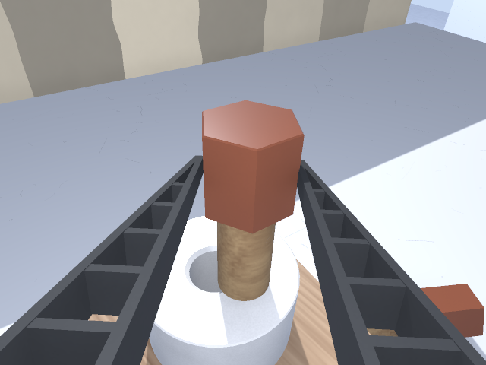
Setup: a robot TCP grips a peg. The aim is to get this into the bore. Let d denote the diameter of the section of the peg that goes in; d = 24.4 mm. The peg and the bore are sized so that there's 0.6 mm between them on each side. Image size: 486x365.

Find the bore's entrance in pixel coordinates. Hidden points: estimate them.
[214, 268]
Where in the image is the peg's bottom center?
[243, 279]
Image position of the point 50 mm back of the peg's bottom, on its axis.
[247, 194]
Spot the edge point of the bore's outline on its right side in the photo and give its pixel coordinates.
[240, 267]
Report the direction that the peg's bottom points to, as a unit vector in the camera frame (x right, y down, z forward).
[-0.03, 0.81, 0.58]
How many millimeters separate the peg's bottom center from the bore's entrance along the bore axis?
3 mm
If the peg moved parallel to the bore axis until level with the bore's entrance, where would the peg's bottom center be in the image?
[243, 283]
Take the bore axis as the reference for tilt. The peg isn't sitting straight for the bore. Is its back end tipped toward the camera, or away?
Away
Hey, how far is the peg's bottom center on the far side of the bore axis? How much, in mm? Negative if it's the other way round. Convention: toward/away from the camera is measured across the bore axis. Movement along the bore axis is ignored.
-9
